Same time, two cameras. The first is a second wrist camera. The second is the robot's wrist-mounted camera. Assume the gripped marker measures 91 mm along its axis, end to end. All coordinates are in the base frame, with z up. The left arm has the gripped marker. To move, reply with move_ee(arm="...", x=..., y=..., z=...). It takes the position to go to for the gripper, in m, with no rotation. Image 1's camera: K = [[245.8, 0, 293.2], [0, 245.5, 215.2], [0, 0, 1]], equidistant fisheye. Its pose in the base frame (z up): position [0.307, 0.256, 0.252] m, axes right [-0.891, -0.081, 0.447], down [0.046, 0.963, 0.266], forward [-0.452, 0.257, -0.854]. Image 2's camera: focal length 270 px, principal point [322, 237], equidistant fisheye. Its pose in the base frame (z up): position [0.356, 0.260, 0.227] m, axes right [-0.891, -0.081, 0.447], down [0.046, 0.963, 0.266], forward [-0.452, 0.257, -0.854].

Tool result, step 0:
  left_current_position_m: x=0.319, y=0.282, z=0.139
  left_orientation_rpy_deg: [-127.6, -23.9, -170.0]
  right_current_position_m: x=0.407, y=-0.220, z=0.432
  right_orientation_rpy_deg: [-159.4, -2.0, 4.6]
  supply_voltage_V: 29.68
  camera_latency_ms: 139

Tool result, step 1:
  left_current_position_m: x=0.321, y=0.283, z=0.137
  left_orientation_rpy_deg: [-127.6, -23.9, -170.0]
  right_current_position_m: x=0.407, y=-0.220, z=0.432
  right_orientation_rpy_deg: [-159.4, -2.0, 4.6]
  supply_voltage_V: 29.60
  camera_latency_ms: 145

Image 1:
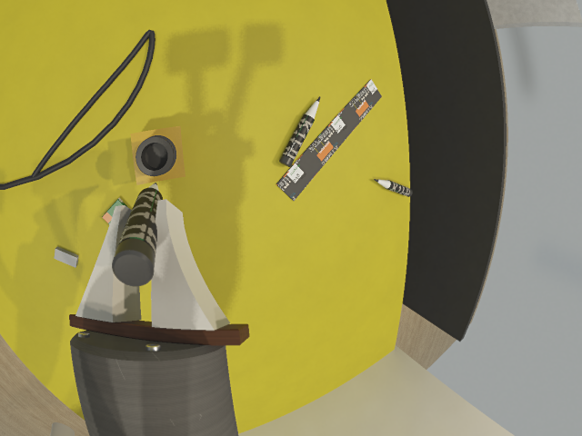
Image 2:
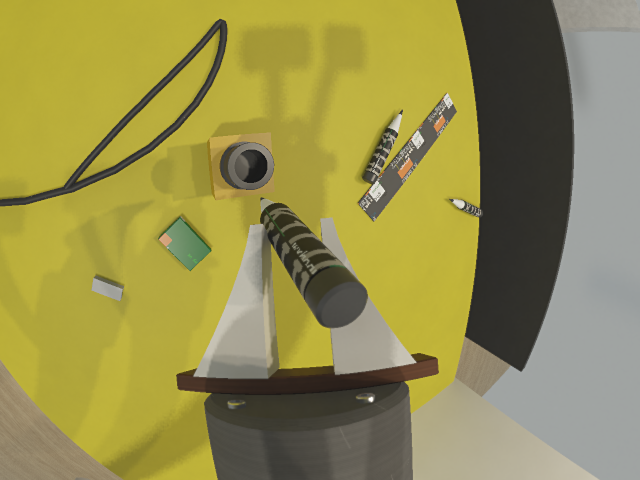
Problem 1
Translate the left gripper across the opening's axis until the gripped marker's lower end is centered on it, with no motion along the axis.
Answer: move_ee(arm="left", x=0.323, y=0.267, z=0.137)
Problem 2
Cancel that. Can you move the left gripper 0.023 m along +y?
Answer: move_ee(arm="left", x=0.321, y=0.306, z=0.137)
